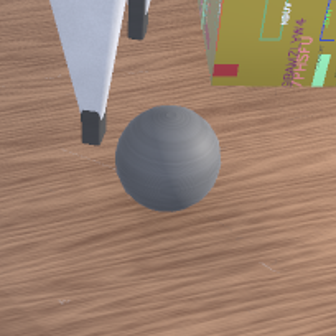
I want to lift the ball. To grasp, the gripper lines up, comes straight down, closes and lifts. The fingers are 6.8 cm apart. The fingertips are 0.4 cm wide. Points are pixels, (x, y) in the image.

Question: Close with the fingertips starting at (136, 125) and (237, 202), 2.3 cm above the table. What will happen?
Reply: It's held firmly, and lifts cleanly.
